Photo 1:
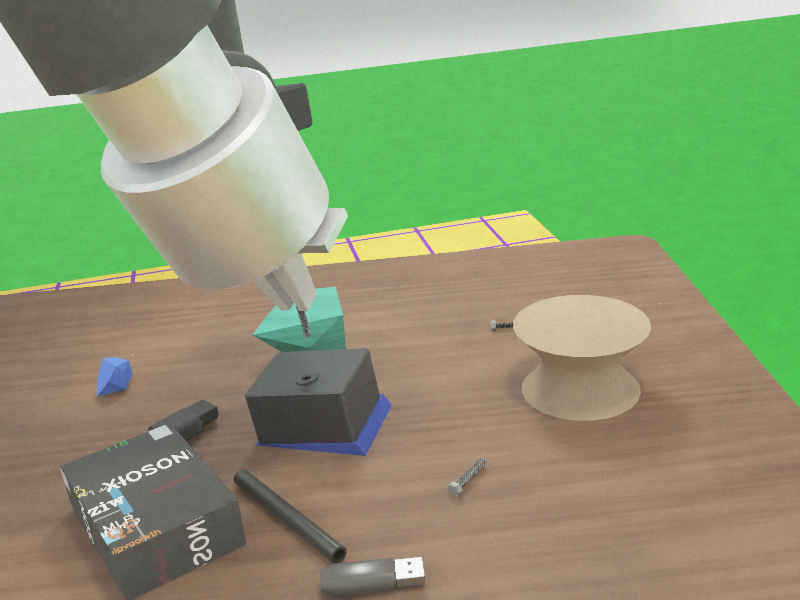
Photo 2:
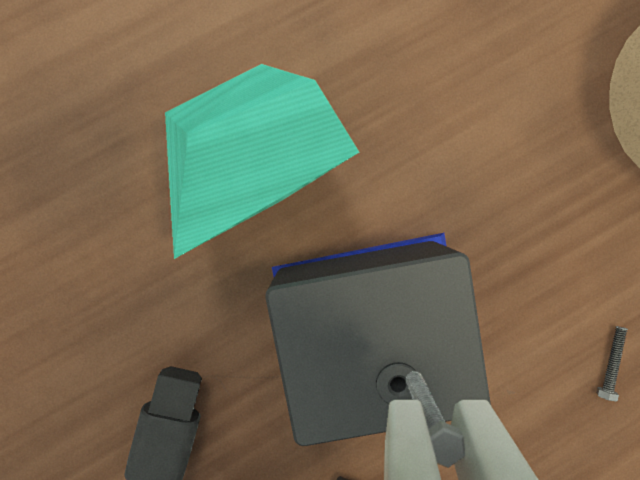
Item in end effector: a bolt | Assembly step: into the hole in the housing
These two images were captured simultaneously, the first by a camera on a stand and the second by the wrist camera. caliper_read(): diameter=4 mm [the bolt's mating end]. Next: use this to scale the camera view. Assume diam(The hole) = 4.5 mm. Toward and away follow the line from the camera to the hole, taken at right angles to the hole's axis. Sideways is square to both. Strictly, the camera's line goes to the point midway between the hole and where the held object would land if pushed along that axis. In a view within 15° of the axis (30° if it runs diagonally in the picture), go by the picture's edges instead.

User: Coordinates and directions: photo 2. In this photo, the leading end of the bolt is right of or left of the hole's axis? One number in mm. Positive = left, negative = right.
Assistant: -4.1
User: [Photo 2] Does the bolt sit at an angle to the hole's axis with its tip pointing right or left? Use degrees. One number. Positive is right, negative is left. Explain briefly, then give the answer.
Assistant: Tip at (414, 379)
20 mm back along its center line: (435, 425)
If it were straight, that would be at (437, 426)
The difference has a component of 2.0 px left
At about 5.5 px/mm, that's 2.0 / 5.5 = 0.4 mm
Its tail end leans asin(0.4 / 20) = 1° that way, so its tip points right
=> +1
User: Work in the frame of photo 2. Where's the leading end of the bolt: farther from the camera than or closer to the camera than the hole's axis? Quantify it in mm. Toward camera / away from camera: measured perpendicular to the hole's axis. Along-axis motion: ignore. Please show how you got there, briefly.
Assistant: Photo 2: tip at (414, 379), hole at (398, 385)
Photo 1: tip at (308, 336), hole at (306, 377)
Let g be the gap along the axis, d the offset away from photo 2's camera, and s the offset to the right in photo 2
s ≈ 4.1 mm
In photo 2 it looks -0.1 mm out along the axis: 0.45 g + 0.89 d - 0.03 s = -0.1
In photo 1 it looks 20.4 mm out along the axis: 0.9 g - 0.43 d - 0.11 s = 20.4
Solving: g = 18.7 mm, d = -9.4 mm
=> Closer, 9.4 mm
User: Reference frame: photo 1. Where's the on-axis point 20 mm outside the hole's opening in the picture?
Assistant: (297, 343)
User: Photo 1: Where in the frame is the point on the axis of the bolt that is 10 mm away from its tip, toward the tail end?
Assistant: (303, 319)
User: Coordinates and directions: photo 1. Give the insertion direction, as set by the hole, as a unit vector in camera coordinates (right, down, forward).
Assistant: [0.19, 0.90, 0.39]
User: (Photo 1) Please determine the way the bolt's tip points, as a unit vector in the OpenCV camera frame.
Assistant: [0.21, 0.90, 0.38]
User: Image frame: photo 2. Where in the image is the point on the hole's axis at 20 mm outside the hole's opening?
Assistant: (414, 424)
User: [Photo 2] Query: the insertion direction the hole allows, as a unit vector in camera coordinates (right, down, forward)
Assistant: [0.00, -0.11, 0.99]
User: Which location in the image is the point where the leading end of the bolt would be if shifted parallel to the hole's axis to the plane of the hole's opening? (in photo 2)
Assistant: (399, 349)
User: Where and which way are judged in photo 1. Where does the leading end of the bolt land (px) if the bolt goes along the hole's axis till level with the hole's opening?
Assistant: (316, 367)
